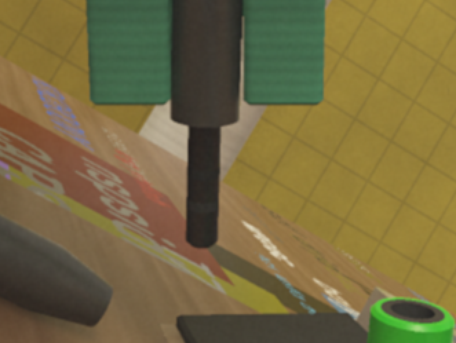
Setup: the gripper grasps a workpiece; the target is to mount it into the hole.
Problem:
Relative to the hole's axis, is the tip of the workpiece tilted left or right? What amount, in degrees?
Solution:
right, 3.0°
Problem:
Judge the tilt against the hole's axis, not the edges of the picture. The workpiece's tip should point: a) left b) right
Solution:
a
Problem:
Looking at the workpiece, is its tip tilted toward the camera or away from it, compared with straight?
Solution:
away
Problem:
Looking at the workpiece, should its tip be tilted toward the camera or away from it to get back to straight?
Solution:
toward
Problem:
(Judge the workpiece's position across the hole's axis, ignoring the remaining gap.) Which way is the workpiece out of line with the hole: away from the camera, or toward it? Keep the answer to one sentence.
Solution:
It is out of line away from the camera.
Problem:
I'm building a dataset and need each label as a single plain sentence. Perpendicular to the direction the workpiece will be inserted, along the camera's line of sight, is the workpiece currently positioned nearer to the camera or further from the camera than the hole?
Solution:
It is positioned further from the camera.
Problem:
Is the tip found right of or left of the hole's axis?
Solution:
left
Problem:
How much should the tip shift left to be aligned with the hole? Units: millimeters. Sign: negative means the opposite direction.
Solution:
-21.6
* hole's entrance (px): (412, 311)
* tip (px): (201, 244)
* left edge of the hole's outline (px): (390, 308)
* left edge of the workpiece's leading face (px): (190, 243)
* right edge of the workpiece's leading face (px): (212, 245)
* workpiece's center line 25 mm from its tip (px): (207, 14)
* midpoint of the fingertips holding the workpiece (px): (207, 95)
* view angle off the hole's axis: 70.9°
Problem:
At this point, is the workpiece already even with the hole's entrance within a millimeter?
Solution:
yes
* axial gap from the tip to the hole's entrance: 0.3 mm
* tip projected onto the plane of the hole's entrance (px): (201, 246)
